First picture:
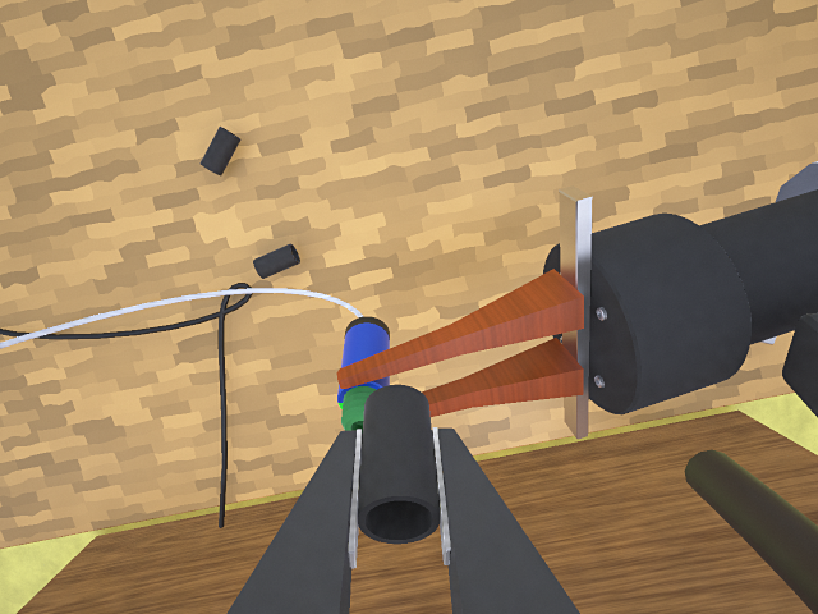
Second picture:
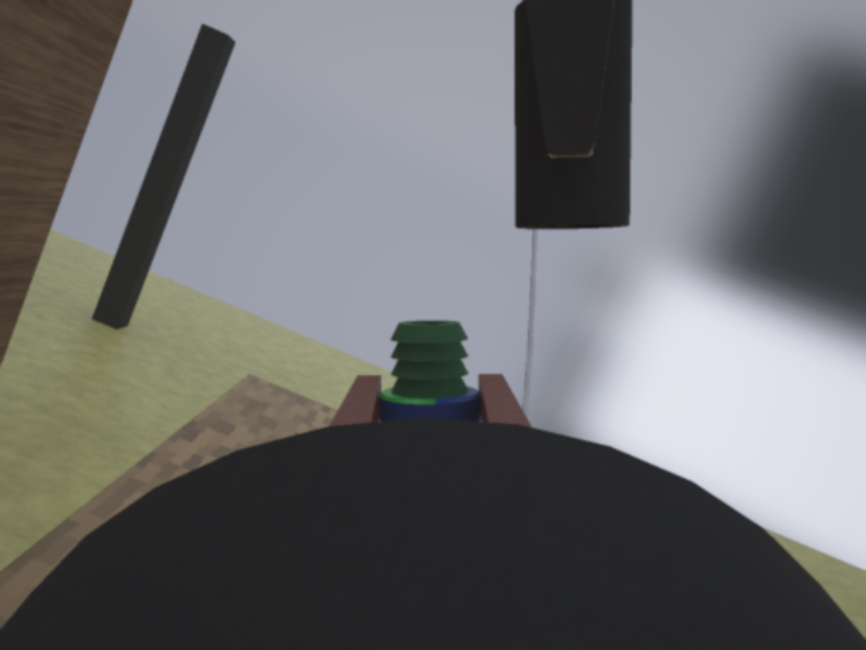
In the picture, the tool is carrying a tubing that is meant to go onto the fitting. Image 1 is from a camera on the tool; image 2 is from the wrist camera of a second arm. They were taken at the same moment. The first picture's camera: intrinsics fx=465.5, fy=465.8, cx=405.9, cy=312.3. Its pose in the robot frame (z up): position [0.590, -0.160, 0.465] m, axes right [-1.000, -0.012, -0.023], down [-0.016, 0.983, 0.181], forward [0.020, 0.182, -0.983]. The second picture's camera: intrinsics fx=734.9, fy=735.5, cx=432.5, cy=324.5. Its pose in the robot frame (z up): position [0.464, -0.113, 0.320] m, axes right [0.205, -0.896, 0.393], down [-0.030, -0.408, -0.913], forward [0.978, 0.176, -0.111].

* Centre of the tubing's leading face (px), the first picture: x=396, y=408
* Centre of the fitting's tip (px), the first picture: x=361, y=428
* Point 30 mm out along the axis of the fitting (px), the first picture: x=357, y=501
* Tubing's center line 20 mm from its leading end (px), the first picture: x=397, y=462
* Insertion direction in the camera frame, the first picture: [-0.03, -0.56, 0.83]
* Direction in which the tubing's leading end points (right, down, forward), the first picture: [-0.03, -0.56, 0.83]
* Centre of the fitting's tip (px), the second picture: x=429, y=322
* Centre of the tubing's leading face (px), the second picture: x=571, y=227
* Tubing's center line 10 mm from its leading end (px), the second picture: x=571, y=168
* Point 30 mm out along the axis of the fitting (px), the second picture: x=427, y=171
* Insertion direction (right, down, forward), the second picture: [0.01, 1.00, 0.09]
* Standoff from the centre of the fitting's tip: 18.0 mm
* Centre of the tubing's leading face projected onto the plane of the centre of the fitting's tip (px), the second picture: x=571, y=329
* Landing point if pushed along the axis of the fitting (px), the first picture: x=396, y=368

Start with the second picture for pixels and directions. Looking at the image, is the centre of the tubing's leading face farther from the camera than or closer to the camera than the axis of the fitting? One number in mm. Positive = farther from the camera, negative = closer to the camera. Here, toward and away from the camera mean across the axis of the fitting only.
-16.3

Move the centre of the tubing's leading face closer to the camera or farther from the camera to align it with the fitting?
Farther

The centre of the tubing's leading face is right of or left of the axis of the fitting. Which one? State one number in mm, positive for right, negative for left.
26.6

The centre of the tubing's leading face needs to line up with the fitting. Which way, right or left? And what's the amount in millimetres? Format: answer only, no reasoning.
26.6 mm left
